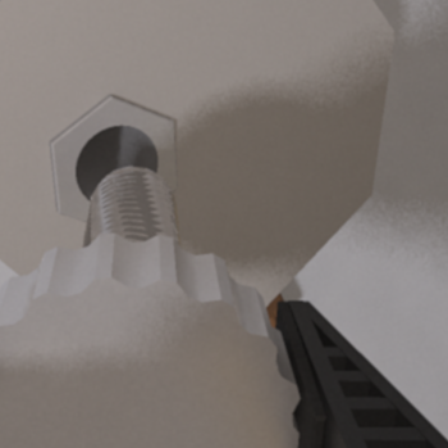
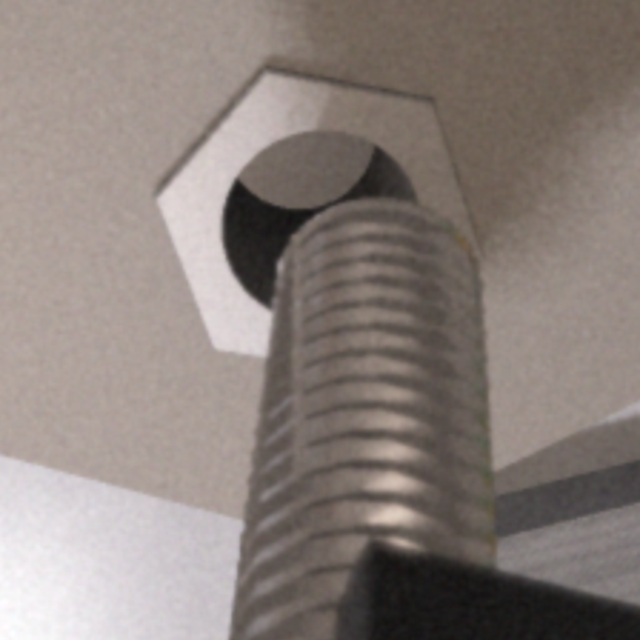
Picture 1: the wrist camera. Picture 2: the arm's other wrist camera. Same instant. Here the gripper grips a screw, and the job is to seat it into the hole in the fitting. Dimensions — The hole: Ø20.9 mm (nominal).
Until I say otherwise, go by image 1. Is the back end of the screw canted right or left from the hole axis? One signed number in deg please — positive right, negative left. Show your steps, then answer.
Tip at (133, 206)
50 mm back along its center line: (130, 312)
If it were straight, that would be at (228, 307)
The difference has a component of 93.9 px left
At about 5.37 px/mm, that's 93.9 / 5.37 = 17.5 mm
Its back end leans asin(17.5 / 50) = 20° that way, so its tip points right
Answer: -20

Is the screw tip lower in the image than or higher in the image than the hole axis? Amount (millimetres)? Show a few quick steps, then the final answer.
Tip at (133, 206), hole at (117, 167)
Gap along the axis ≈ 12.1 mm
Pushed straight in, it lands at (116, 187)
Its miss has a component of 20.1 px down in the image
Scale that way ≈ 3.9 px/mm
Offset = 20.1 / 3.9 = 5.2 mm
Answer: Lower, 5.2 mm
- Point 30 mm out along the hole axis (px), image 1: (164, 213)
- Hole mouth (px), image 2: (322, 228)
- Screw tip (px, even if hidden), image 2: (380, 277)
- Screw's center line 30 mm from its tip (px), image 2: (371, 503)
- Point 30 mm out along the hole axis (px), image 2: (344, 321)
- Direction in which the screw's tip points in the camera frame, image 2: [0.02, -0.56, 0.83]
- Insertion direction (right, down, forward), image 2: [-0.11, -0.25, 0.96]
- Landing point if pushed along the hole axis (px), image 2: (368, 244)
